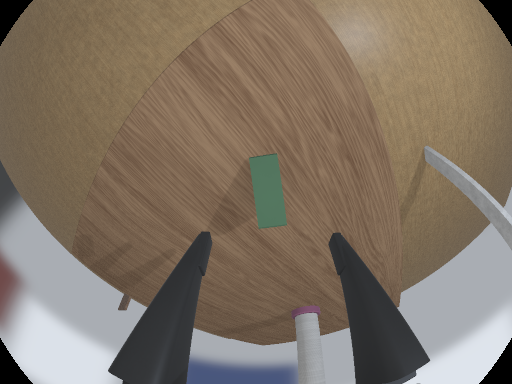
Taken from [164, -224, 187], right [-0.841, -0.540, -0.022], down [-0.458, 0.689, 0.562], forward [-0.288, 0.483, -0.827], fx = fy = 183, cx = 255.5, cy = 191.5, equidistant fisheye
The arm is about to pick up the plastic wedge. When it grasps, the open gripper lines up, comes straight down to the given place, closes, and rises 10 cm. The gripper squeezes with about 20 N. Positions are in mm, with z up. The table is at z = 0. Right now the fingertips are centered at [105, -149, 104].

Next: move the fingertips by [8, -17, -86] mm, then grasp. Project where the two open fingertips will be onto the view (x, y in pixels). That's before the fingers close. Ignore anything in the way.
[229, 160] and [311, 162]

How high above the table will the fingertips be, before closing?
18 mm

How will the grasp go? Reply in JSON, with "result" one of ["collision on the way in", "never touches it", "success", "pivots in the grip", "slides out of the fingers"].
{"result": "never touches it"}
